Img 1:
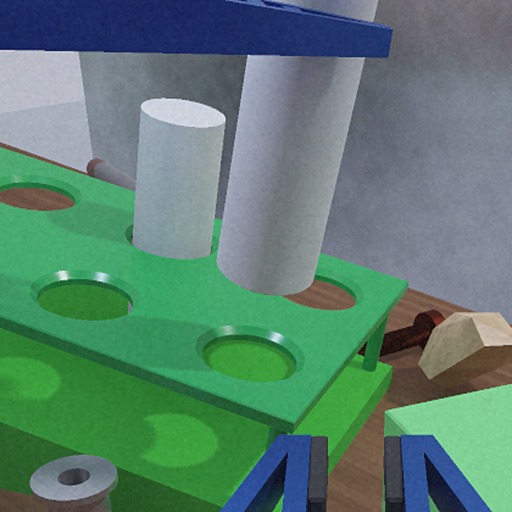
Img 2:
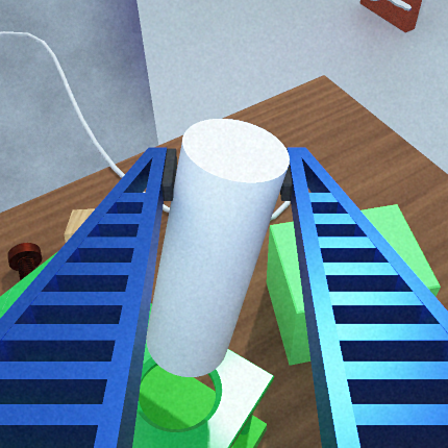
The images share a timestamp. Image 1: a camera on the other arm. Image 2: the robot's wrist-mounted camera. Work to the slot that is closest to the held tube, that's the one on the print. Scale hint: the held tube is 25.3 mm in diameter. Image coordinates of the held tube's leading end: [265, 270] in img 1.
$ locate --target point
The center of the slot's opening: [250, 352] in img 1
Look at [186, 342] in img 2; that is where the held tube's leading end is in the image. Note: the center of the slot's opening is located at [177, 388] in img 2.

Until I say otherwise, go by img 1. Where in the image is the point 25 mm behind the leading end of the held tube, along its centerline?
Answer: [282, 181]
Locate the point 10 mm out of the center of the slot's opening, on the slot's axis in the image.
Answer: [255, 320]
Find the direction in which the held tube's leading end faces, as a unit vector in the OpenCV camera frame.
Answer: [-0.23, 0.72, 0.65]
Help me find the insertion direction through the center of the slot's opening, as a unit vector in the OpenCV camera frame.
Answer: [-0.19, 0.80, 0.57]
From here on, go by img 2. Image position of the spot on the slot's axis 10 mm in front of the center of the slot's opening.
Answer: [178, 371]
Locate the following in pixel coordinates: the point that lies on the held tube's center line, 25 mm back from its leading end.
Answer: [200, 288]
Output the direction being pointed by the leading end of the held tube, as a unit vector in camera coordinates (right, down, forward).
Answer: [-0.20, 0.79, 0.58]
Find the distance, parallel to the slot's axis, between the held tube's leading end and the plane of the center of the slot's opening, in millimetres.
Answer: 26 mm
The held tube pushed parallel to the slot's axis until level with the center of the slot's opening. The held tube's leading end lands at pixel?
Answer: [183, 388]
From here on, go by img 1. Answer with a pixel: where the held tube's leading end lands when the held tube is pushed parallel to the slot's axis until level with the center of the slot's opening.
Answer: [252, 356]
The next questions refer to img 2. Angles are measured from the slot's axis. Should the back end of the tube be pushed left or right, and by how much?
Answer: Left, 6.5°
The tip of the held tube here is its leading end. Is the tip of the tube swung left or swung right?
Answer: It's swung left.
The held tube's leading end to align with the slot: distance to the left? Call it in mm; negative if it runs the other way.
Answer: 2
